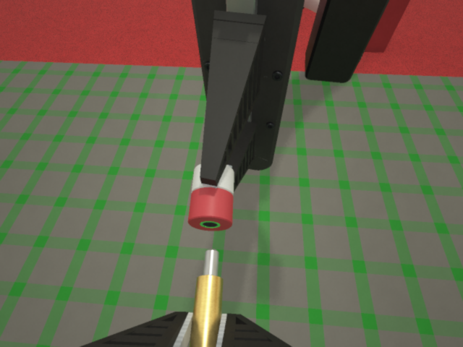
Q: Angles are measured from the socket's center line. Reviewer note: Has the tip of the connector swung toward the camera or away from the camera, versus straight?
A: The tip has swung 8° away from the camera.

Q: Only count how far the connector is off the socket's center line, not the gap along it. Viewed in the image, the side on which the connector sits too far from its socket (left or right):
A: Right

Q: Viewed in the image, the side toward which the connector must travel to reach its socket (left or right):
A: Left

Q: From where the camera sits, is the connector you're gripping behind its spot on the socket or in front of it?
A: Behind

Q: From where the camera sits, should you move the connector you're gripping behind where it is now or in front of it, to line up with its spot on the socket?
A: In front

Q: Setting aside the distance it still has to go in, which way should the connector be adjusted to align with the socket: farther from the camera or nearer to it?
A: Nearer
